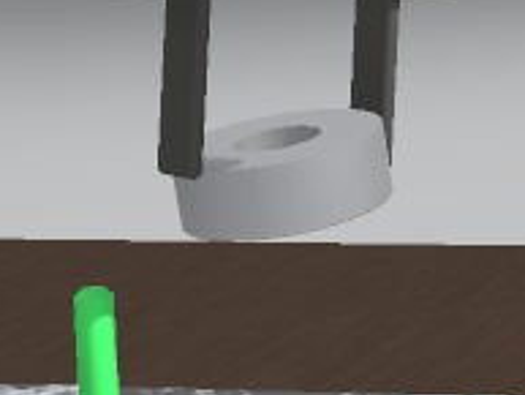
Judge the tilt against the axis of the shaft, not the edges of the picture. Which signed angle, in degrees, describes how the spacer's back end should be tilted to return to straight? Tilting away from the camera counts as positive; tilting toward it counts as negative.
+5°

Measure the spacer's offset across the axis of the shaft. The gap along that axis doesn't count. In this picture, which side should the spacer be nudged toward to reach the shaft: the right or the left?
It should be nudged toward the left.

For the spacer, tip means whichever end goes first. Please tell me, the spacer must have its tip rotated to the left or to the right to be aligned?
To the left.

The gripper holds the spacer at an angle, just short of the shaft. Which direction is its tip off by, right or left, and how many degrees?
Right, 7 degrees
